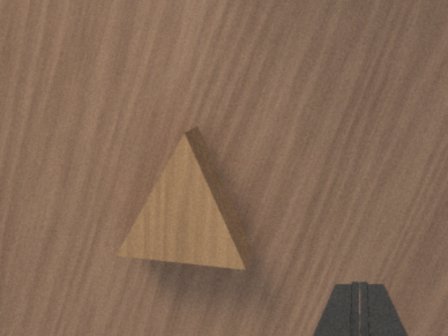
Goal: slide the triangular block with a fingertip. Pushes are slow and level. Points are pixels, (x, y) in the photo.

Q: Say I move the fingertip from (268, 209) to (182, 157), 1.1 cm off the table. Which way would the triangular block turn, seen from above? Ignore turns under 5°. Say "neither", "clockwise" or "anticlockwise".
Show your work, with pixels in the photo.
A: In the photo, it goes mostly left.
The center of mass is at (188, 214).
The push's line passes above the center of mass.
Pushing left, above the center of mass, turns it counterclockwise.
Answer: anticlockwise
